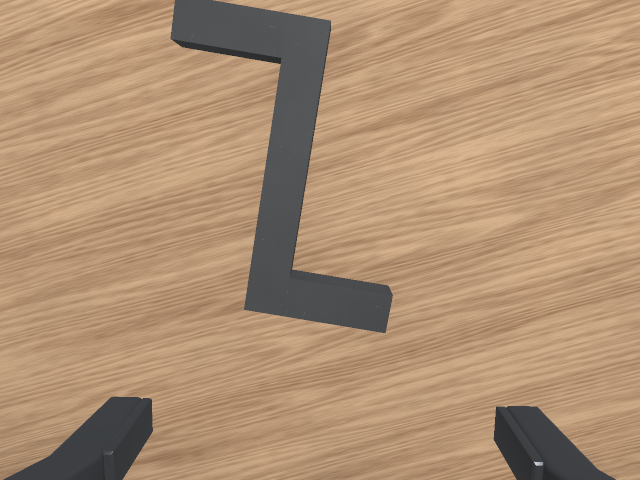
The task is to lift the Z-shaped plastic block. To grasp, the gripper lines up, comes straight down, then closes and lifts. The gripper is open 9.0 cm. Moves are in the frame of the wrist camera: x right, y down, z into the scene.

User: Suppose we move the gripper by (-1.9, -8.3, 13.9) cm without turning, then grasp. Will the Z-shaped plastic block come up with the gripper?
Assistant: Yes.

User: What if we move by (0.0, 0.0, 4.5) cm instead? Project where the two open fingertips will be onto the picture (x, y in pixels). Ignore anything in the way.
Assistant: (193, 372) and (452, 378)

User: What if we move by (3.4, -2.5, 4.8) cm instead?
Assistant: (292, 300) and (547, 306)
